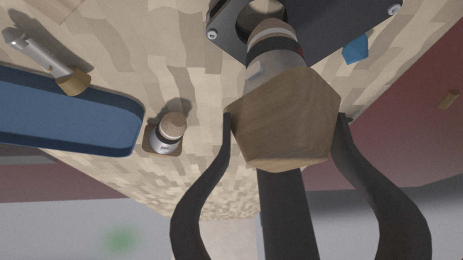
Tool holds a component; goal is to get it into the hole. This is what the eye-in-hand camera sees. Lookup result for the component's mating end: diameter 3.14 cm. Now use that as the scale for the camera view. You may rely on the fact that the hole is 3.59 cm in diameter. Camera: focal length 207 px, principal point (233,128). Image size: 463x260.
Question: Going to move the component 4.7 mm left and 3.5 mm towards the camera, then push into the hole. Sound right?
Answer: Not yet. Swing the component's back end 3° right, pivoting on its leading end. Then make that move, and push it straight in.
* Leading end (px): (270,31)
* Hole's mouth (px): (261,25)
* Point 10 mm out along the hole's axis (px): (263,34)
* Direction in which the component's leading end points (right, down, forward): [0.00, -0.89, 0.46]
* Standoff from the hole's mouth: 4.6 mm
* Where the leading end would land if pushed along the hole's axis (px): (269,27)
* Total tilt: 3°
